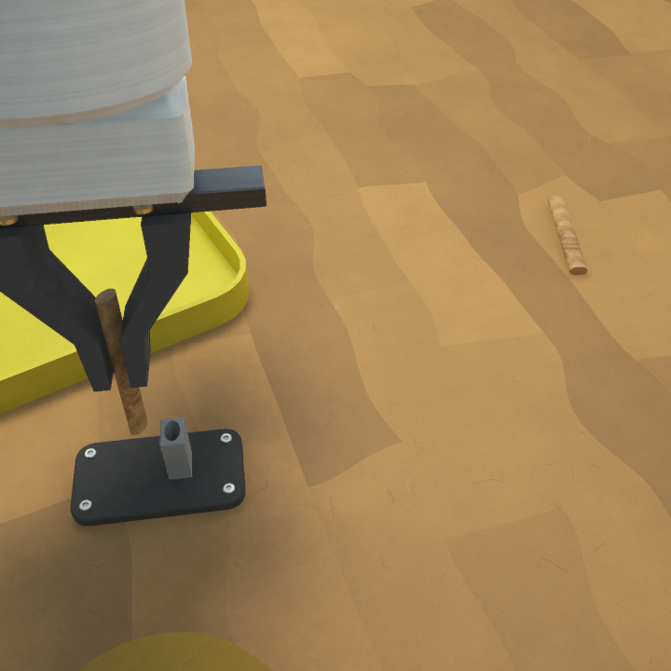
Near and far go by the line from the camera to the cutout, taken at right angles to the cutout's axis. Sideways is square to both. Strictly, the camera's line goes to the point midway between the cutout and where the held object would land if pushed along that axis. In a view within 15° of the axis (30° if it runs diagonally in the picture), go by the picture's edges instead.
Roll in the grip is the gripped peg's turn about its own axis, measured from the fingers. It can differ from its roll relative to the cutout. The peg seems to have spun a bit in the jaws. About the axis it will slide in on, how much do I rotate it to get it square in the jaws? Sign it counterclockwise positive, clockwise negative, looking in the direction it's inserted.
26°
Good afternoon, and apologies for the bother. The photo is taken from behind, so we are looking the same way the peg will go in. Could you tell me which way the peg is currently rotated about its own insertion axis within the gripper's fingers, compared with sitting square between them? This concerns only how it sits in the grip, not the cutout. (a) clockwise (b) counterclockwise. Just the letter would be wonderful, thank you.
a
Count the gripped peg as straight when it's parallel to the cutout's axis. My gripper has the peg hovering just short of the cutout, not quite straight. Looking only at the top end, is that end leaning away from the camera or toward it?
Away from the camera.
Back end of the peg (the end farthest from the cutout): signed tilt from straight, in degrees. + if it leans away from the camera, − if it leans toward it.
9°
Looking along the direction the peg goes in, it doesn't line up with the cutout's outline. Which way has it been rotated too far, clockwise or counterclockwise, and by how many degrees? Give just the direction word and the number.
clockwise 26
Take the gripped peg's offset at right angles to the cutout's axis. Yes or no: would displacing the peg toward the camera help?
Yes
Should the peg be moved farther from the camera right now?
No
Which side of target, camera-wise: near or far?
Far.
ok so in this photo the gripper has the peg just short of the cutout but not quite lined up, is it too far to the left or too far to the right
too far to the left
